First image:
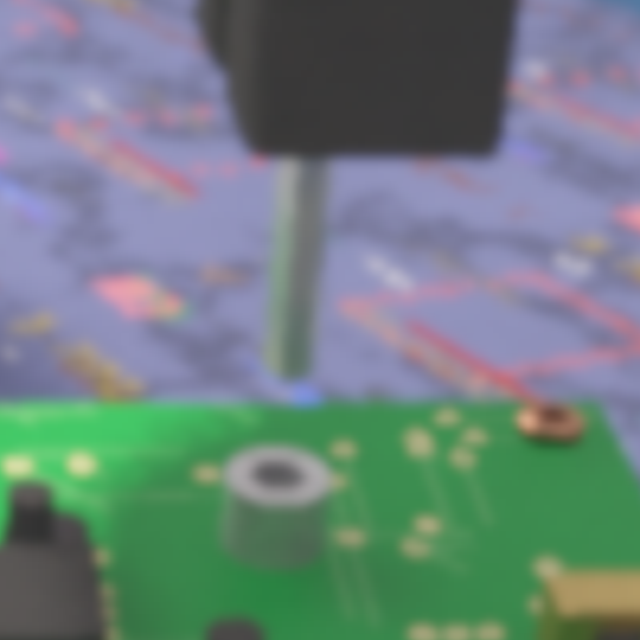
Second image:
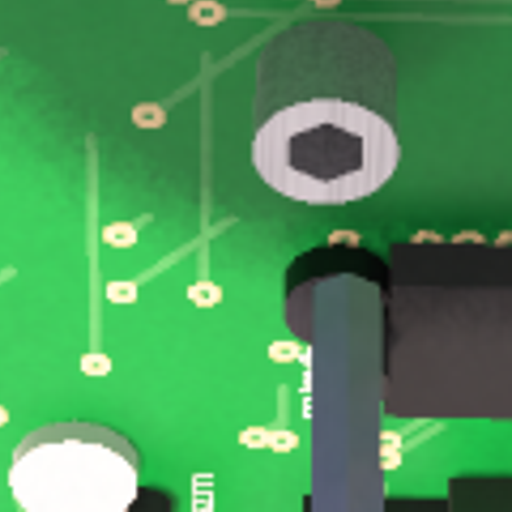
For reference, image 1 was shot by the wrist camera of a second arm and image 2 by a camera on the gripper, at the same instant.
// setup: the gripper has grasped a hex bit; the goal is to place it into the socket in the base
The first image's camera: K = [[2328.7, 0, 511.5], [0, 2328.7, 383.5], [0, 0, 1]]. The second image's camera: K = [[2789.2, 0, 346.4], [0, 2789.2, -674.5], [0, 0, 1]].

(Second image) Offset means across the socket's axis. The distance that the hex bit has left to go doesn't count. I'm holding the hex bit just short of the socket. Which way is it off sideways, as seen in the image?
Right.
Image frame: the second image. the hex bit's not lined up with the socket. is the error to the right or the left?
to the right
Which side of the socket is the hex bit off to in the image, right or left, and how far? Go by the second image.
Right, 1.0 mm
